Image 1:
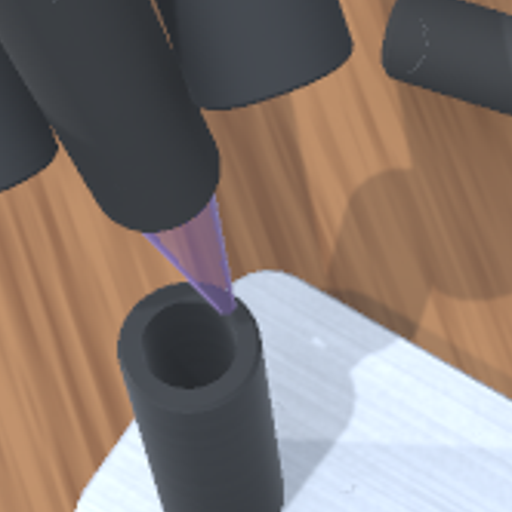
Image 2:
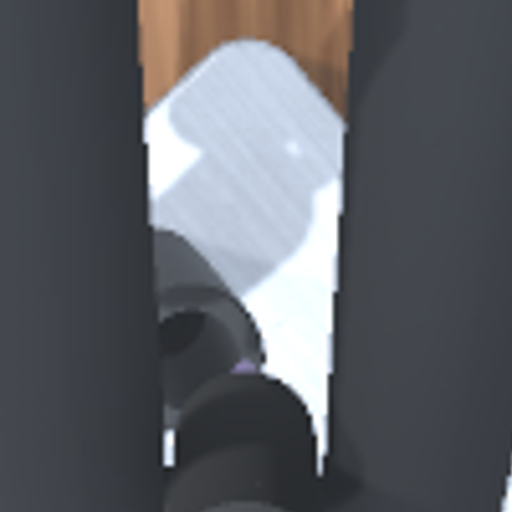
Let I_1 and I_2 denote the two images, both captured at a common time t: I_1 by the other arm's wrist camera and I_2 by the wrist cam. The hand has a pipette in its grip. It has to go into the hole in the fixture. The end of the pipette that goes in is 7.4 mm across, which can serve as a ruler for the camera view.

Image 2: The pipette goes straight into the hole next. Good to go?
Not yet. Tilt the pipette's back end 8° right, pivoting on its tip. Move the pipette 3.6 mm left. Then guide it straight in.
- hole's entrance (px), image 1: (189, 344)
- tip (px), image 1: (226, 306)
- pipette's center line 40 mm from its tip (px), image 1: (90, 47)
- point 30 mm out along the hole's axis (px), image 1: (146, 155)
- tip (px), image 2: (245, 370)
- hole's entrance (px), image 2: (190, 361)
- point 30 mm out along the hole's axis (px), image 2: (244, 450)
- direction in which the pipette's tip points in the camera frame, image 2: [0.00, -0.37, 0.93]
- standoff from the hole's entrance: 4.7 mm
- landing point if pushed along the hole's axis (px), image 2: (236, 358)
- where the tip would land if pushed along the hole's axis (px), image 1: (231, 331)

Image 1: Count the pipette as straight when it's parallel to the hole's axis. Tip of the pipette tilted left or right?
Right

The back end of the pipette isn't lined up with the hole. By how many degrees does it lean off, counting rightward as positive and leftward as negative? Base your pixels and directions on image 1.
-8°
